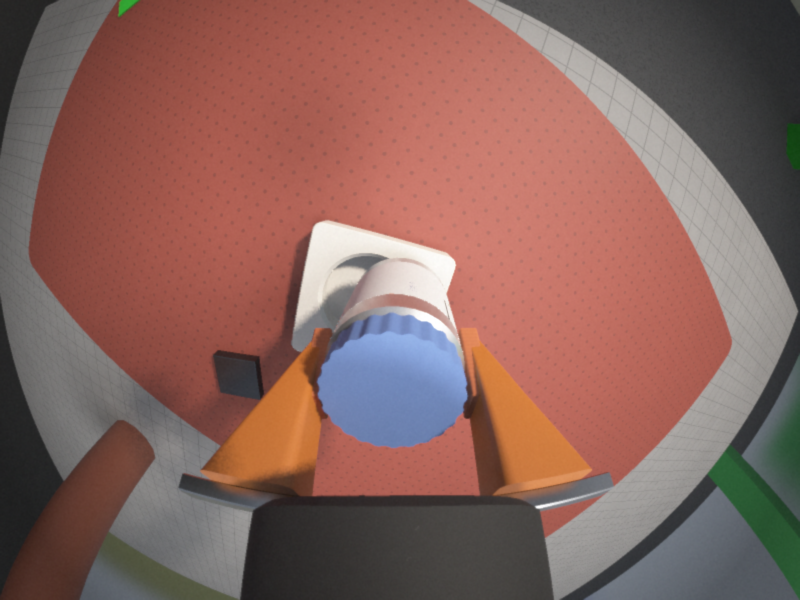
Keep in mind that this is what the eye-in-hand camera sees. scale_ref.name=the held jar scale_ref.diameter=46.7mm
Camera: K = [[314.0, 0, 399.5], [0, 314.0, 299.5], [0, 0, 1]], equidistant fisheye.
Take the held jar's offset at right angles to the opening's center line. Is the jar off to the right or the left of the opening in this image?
The right
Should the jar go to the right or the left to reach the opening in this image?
The left
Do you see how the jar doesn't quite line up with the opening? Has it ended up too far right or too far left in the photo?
It's ended up too far right.
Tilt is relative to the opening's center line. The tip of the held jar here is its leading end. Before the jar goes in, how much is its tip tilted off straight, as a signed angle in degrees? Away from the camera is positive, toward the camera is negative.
-4°
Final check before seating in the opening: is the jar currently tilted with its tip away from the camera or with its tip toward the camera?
It is tilted with its tip 4° toward the camera.
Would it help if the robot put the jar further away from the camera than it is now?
Yes
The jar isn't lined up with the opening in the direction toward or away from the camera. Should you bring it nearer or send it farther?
Farther
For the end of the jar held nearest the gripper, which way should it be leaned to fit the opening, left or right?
right
